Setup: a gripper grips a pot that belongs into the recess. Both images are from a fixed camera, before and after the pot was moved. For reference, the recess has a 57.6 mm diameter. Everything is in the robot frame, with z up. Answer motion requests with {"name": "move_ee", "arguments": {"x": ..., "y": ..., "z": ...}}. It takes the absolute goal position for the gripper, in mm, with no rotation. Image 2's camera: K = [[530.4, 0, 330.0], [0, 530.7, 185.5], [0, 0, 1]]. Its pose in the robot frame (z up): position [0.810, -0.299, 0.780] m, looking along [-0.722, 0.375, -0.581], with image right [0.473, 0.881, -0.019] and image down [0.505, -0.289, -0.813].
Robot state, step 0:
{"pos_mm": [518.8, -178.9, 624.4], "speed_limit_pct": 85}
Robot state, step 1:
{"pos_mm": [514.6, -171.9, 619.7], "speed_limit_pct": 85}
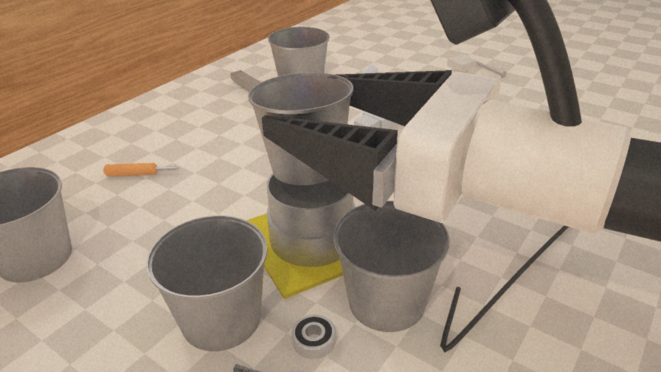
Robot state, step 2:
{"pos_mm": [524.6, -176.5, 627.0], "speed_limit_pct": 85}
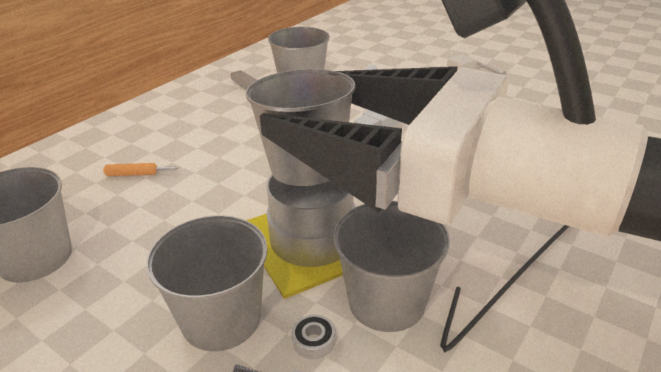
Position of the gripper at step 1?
[514.6, -171.9, 619.7]
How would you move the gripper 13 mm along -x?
{"name": "move_ee", "arguments": {"x": 511.6, "y": -176.5, "z": 627.0}}
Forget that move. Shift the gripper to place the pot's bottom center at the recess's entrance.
{"name": "move_ee", "arguments": {"x": 525.2, "y": -175.9, "z": 614.0}}
